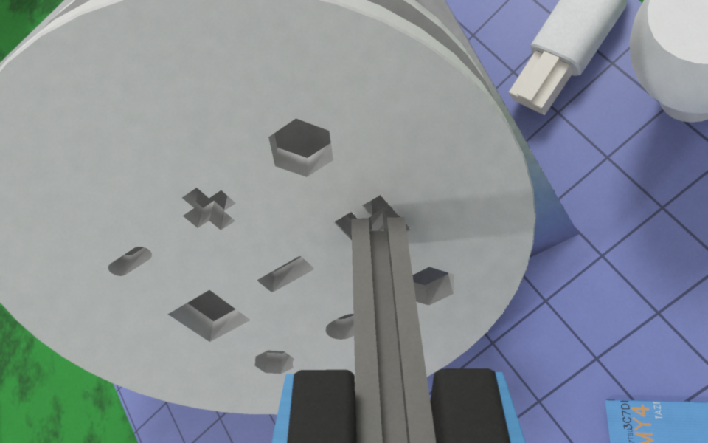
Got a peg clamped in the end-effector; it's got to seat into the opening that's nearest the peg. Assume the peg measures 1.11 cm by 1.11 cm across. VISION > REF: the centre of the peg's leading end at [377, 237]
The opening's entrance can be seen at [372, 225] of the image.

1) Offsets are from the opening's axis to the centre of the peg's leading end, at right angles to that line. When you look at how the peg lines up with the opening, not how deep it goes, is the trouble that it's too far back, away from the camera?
Yes
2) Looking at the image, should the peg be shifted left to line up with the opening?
Yes
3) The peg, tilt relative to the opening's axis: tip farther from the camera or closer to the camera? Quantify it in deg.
closer, 1.0 deg
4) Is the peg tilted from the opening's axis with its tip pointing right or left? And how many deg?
right, 1.7 deg
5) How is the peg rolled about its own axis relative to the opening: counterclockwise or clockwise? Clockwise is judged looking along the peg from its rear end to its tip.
clockwise
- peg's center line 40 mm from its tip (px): [391, 409]
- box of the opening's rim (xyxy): [338, 196, 406, 252]
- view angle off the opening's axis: 41.0 deg
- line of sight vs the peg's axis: 43.4 deg
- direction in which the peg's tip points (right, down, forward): [-0.02, -0.66, 0.75]
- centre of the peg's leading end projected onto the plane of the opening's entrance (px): [376, 227]
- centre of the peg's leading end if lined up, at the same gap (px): [373, 235]
